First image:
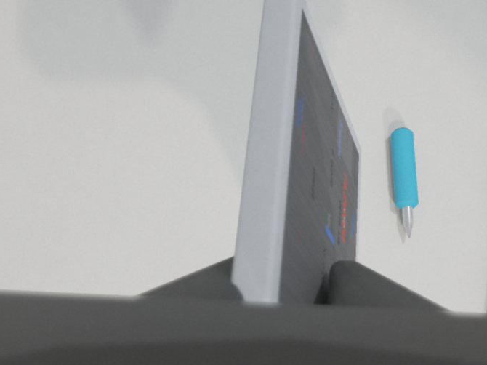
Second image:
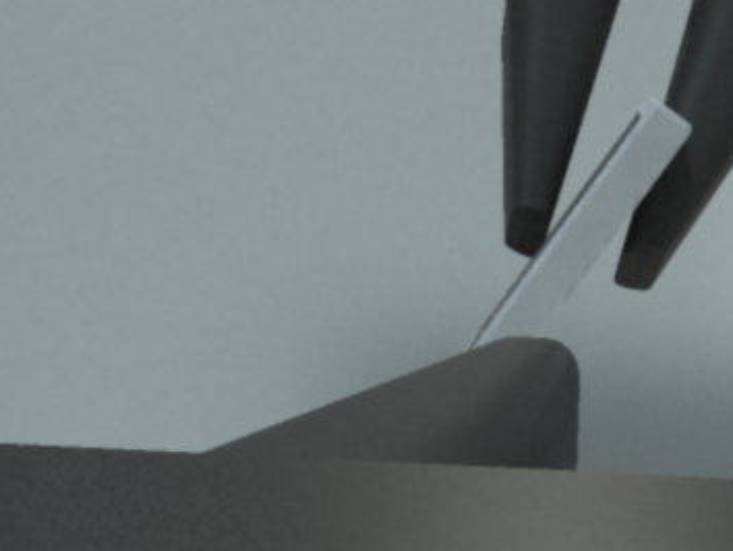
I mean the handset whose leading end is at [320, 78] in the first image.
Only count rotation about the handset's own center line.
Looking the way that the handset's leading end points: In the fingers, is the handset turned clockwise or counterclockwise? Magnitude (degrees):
19 degrees counterclockwise

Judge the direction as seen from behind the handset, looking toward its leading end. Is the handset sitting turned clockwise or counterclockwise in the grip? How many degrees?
19 degrees counterclockwise

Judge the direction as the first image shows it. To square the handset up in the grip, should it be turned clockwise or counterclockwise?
Clockwise

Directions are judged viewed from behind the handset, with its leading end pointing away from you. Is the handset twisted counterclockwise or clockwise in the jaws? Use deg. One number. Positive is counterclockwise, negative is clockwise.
19
